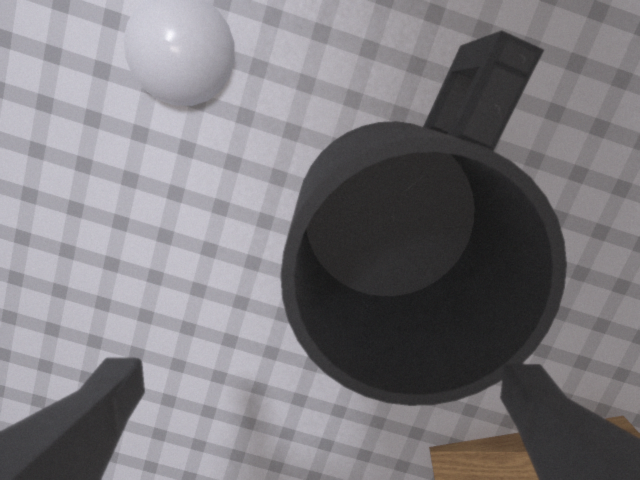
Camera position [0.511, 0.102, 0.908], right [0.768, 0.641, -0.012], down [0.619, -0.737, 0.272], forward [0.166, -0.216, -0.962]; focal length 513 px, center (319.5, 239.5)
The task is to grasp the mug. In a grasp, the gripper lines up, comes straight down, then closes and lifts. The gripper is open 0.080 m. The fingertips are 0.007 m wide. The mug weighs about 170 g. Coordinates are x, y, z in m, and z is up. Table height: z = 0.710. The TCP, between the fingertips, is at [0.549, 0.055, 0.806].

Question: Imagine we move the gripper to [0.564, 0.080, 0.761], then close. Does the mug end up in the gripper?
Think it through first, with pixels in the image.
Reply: Open fingertips: [281, 269] and [545, 273]
Their height above the table: 0.051 m
Way in: clear.
The fingers overlap it by 0.024 m from their tips.
Width at the pads: 0.070 m
Once gripped, the pads press on it head-on.
Weight: about 170 g
Center of mass: [407, 220], 0.012 m horizontally from the middle of where it's gripped
The pads can hold that.
Answer: Yes.
